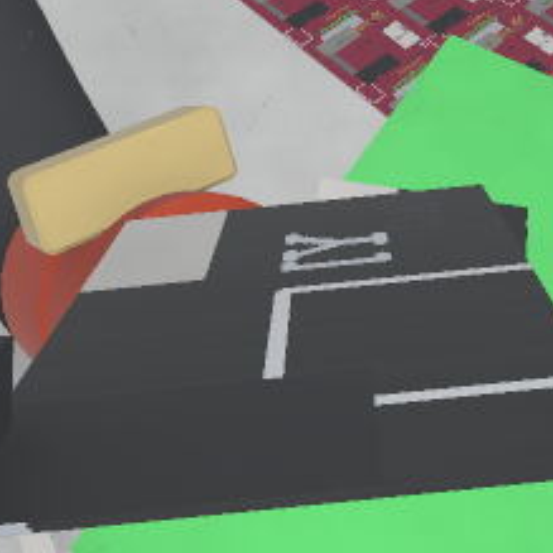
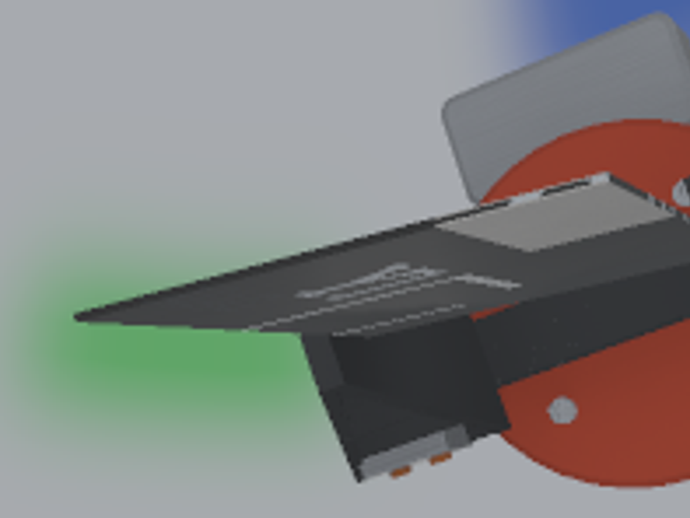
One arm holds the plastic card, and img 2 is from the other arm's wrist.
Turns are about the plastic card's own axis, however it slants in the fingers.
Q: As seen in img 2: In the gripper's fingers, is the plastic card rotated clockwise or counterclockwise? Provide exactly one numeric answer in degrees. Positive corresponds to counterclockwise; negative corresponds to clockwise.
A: -8

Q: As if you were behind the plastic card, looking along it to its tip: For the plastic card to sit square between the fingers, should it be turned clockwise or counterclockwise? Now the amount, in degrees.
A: Clockwise, 8°

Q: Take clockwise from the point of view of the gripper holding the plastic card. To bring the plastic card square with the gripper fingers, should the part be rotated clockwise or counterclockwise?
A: Clockwise
